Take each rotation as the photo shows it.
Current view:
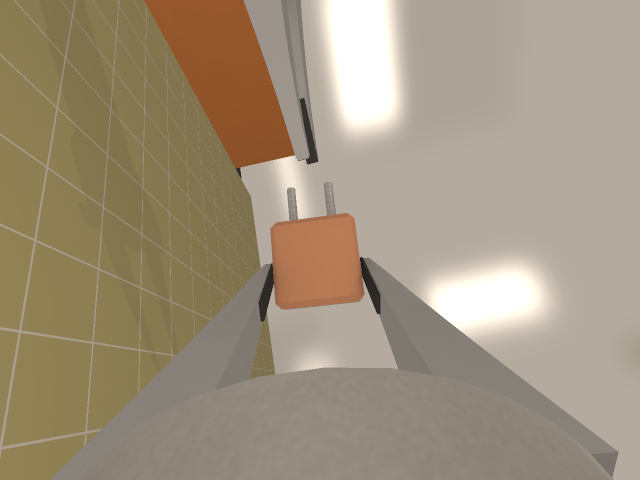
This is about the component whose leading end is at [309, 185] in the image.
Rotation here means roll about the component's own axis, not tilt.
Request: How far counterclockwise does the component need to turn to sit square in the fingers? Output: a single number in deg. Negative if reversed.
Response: -7

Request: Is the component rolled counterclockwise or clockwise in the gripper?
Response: counterclockwise
